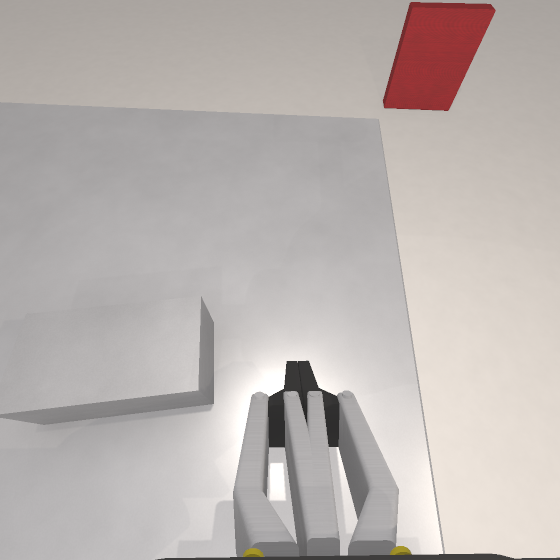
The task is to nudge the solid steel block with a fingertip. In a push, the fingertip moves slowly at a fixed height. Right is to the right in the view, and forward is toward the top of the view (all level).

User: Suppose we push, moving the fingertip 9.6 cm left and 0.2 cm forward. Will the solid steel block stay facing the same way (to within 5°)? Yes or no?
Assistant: No

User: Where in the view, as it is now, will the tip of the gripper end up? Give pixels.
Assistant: (139, 374)

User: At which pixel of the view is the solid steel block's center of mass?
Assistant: (122, 360)
